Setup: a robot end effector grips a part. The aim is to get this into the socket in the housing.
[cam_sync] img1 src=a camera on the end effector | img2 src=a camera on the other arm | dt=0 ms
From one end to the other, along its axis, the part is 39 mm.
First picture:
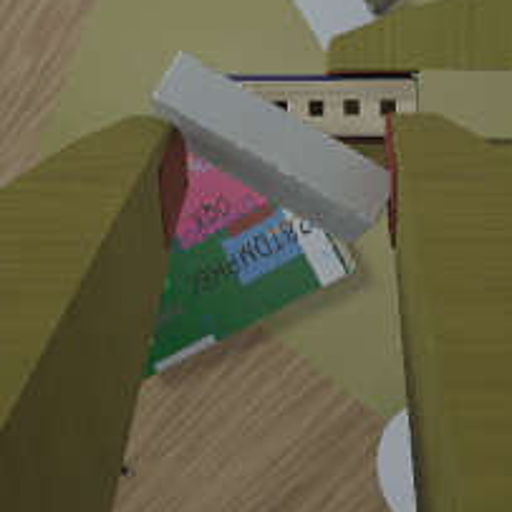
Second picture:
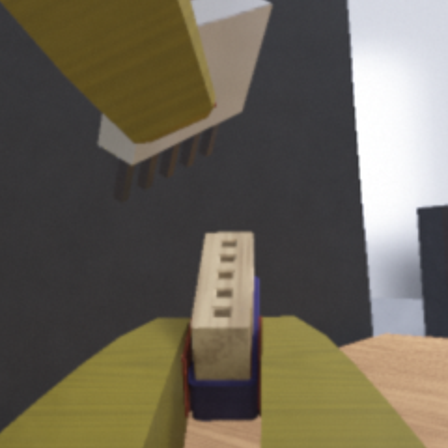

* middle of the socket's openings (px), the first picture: (316, 108)
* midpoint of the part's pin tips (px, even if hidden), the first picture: (257, 180)
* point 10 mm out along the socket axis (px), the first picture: (315, 110)
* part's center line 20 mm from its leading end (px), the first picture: (266, 160)
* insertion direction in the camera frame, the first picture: [0.02, 0.00, 1.00]
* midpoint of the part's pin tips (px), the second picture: (165, 174)
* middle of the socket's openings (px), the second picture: (225, 274)
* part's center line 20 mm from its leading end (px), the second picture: (183, 96)
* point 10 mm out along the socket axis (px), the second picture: (223, 235)
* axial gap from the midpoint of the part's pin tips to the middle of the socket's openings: 20 mm
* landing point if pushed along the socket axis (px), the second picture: (172, 252)
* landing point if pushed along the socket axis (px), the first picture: (265, 170)
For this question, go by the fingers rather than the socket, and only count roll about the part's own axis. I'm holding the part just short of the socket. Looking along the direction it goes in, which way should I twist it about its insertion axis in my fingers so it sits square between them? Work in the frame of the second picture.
Counterclockwise
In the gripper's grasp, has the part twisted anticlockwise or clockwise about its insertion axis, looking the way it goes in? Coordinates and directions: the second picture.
Clockwise
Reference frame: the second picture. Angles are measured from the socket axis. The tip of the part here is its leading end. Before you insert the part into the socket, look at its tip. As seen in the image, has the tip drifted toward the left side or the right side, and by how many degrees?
The left side, 15 degrees
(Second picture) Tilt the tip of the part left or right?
Right
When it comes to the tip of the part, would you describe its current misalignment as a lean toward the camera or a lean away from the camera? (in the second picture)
Away
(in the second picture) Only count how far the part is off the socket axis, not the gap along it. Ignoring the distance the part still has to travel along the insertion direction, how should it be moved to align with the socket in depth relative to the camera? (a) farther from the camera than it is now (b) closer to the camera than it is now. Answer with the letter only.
b
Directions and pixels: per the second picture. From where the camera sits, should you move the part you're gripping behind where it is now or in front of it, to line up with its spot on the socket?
In front
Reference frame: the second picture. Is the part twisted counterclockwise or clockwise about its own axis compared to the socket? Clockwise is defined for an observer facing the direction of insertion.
clockwise
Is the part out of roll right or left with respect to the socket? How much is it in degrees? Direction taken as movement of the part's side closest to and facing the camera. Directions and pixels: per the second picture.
30° left
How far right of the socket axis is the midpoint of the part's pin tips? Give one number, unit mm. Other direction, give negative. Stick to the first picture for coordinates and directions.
-11
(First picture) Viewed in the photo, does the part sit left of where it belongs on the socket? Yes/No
Yes
